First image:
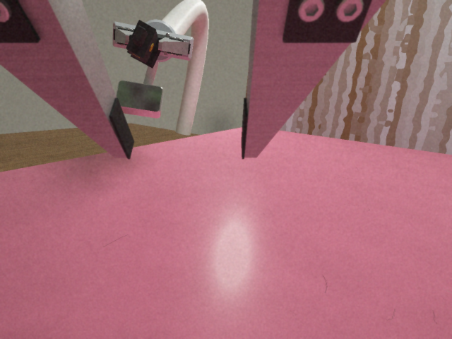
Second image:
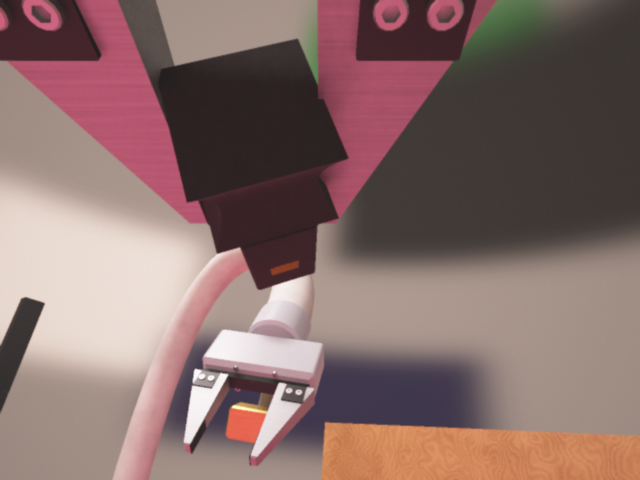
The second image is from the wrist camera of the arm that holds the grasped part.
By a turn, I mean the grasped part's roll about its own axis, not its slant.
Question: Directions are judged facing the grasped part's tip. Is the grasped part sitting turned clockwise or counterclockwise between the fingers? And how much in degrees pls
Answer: clockwise, 18.6 degrees

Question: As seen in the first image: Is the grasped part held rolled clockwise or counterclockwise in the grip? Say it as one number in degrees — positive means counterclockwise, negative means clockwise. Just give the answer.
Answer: -18.6
